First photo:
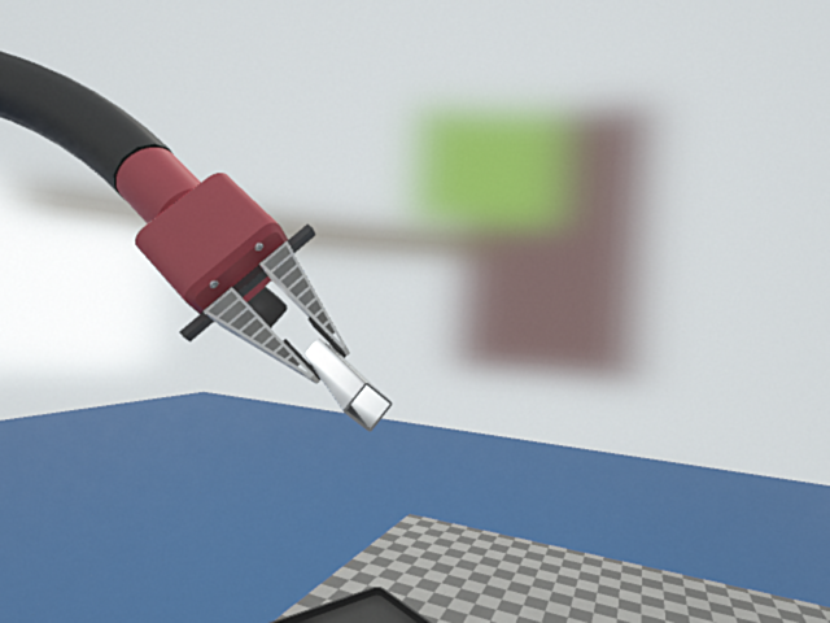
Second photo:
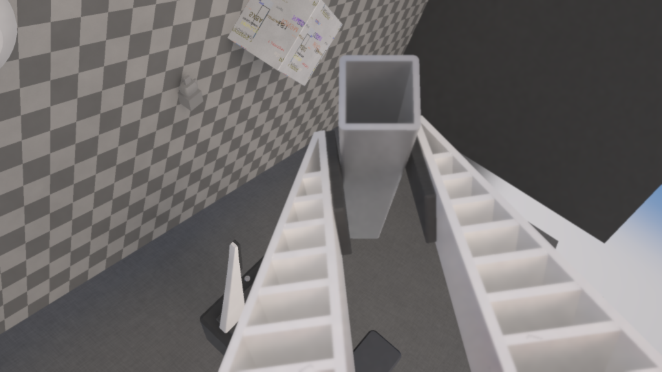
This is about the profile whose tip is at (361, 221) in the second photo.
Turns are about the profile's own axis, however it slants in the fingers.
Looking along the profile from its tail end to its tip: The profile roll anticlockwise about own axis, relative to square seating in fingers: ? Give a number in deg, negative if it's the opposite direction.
-9
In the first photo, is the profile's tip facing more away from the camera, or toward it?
Toward
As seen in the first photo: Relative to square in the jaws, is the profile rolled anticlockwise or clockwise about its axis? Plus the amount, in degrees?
9° anticlockwise
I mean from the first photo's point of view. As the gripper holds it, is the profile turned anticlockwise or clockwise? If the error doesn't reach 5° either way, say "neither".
Anticlockwise
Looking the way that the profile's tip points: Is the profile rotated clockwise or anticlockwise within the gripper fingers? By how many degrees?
9° clockwise
